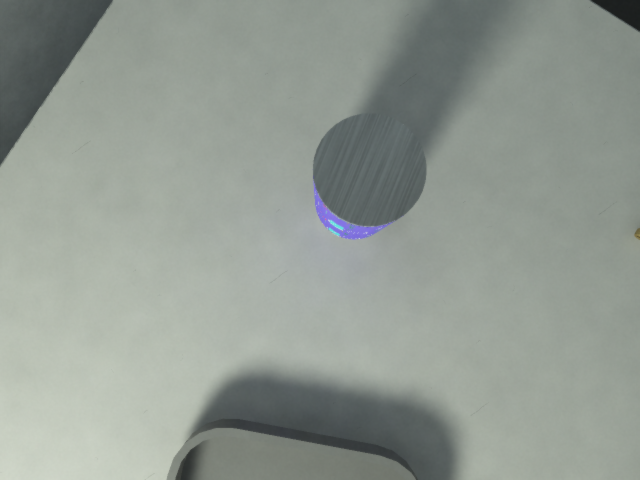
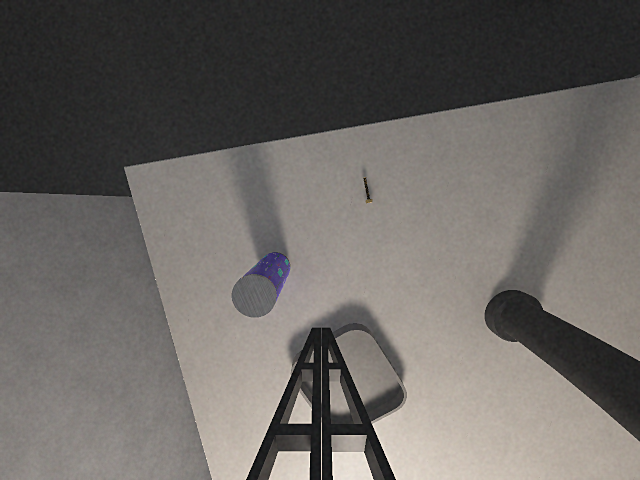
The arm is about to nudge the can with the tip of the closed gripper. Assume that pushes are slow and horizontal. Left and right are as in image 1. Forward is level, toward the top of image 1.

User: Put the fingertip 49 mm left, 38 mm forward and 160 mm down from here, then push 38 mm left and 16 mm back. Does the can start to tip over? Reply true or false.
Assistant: true
